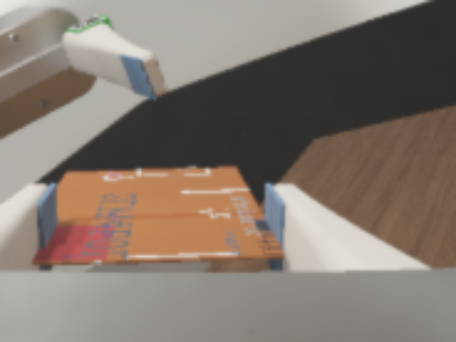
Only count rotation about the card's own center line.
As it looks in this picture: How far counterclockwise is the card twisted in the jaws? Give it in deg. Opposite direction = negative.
1.8
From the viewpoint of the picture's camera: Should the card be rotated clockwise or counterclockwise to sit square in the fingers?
Clockwise
